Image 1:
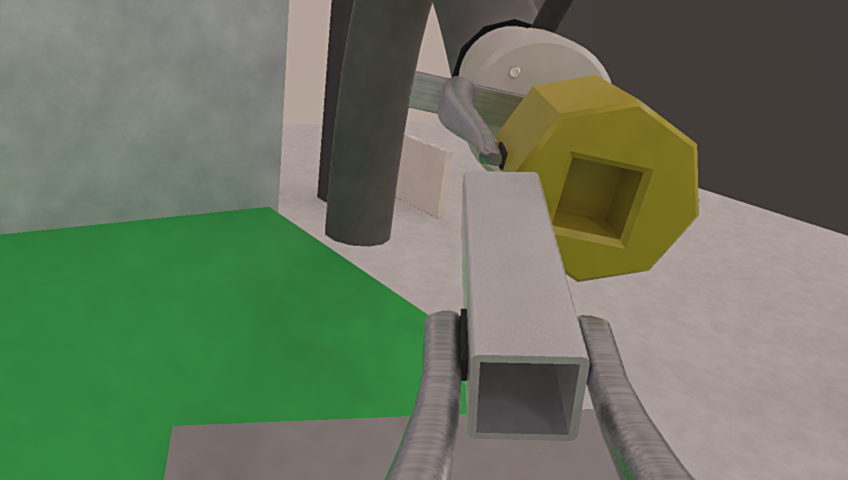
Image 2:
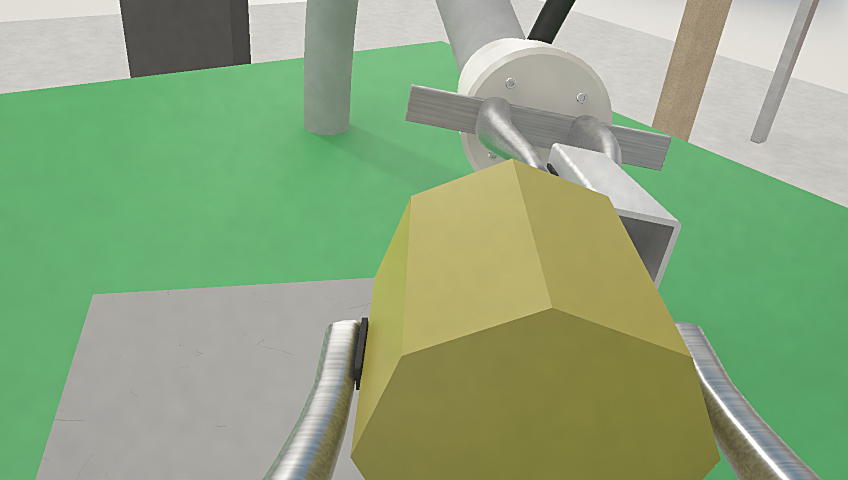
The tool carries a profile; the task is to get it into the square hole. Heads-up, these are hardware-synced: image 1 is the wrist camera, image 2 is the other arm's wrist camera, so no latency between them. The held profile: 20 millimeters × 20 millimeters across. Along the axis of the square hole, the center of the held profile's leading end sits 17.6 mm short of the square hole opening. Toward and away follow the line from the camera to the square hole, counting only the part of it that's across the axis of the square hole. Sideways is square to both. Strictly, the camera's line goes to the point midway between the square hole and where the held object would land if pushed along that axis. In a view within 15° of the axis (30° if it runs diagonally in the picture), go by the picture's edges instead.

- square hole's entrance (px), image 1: (598, 201)
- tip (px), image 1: (499, 205)
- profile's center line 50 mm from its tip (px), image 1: (514, 319)
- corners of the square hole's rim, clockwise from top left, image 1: (573, 158), (645, 174), (621, 242), (552, 227)
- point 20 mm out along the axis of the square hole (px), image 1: (616, 224)
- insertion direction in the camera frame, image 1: [0.00, -0.37, 0.93]
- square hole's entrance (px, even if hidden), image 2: (513, 281)
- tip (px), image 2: (631, 251)
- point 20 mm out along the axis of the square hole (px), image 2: (505, 238)
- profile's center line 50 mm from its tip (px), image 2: (587, 193)
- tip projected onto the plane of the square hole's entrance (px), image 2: (651, 290)
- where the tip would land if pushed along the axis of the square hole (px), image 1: (492, 186)

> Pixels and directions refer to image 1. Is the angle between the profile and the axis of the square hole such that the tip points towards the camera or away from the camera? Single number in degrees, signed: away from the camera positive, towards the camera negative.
-7

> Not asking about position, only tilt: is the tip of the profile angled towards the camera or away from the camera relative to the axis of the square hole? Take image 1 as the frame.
towards

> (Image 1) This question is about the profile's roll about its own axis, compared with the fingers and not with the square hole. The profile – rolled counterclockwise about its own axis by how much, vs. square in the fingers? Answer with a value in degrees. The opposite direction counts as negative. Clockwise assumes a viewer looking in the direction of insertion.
1

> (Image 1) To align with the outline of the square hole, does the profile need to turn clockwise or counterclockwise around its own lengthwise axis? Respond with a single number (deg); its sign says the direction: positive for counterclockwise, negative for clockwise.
-12

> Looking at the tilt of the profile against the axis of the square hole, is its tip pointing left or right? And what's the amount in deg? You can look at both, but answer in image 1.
right, 6 degrees

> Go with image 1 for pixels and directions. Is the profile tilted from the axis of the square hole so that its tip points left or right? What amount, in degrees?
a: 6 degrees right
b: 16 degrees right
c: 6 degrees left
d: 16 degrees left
a

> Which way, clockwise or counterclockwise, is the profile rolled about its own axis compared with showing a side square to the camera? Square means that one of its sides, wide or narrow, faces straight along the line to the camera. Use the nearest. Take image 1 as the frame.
clockwise

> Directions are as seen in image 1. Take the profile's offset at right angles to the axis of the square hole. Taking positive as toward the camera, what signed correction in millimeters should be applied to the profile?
-20.1 mm

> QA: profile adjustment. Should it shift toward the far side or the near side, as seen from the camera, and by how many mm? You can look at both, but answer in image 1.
Far side, 20.1 mm

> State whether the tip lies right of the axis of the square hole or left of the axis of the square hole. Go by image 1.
left
